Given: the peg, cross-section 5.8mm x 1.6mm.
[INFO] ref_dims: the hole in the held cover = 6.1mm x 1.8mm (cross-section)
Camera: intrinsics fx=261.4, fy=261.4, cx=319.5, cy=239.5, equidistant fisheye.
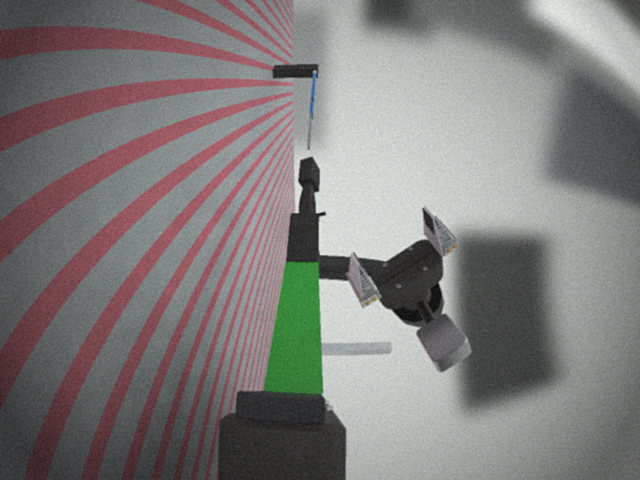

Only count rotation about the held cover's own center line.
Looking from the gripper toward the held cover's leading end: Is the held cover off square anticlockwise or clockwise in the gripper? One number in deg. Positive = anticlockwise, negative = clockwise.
23

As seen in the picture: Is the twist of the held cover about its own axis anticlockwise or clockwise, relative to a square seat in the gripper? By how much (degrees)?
Anticlockwise, 23°

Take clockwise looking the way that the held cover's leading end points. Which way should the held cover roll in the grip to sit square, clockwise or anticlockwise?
Clockwise
